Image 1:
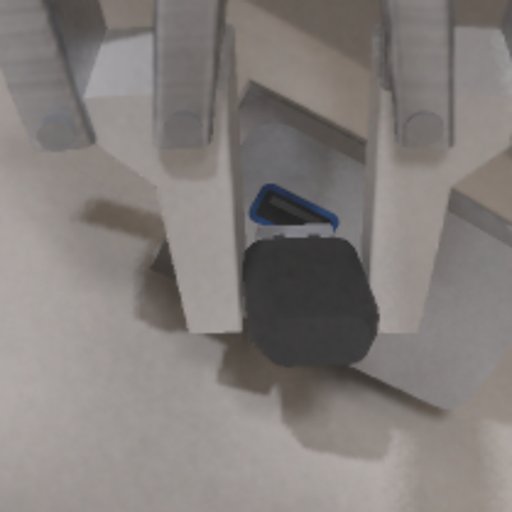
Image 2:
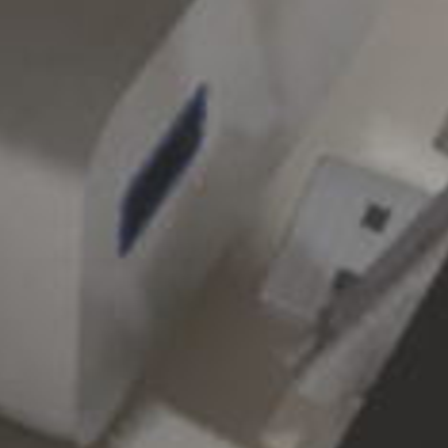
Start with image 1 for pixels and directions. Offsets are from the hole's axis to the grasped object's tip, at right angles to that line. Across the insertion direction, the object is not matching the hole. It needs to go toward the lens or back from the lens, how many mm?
Back from the lens, 0.8 mm.
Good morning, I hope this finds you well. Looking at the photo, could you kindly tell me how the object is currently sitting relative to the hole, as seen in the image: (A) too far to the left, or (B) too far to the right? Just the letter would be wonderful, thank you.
A
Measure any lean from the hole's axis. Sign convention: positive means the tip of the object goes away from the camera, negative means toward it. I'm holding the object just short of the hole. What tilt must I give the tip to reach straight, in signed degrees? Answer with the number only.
-1.6
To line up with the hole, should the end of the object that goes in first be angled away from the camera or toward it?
toward
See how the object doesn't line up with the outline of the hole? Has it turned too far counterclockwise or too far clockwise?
counterclockwise
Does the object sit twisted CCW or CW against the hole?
It sits twisted 29.5° CCW.
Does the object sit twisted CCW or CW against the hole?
It sits twisted 29.5° CCW.
